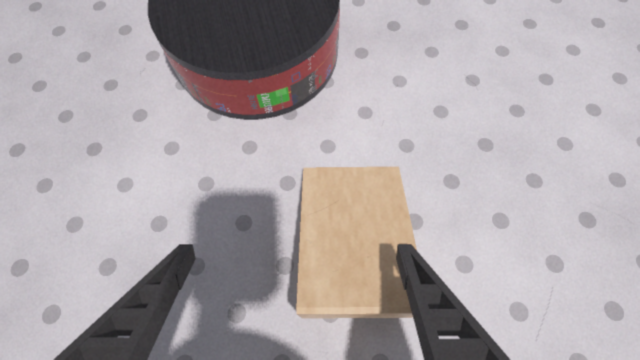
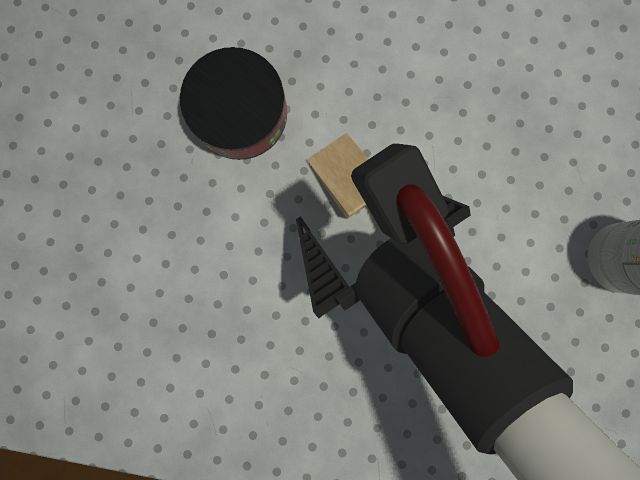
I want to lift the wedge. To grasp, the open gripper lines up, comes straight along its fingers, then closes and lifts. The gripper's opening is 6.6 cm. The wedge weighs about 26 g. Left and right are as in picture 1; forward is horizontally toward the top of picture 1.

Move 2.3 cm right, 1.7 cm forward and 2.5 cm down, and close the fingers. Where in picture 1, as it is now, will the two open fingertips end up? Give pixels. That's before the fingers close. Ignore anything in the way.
(275, 223) and (439, 223)

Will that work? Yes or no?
Yes

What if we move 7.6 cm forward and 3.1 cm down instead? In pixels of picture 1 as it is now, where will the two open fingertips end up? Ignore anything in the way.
(235, 108) and (372, 107)

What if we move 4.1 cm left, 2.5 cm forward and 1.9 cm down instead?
(117, 200) and (280, 199)

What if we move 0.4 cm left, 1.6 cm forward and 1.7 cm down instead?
(204, 218) and (376, 218)
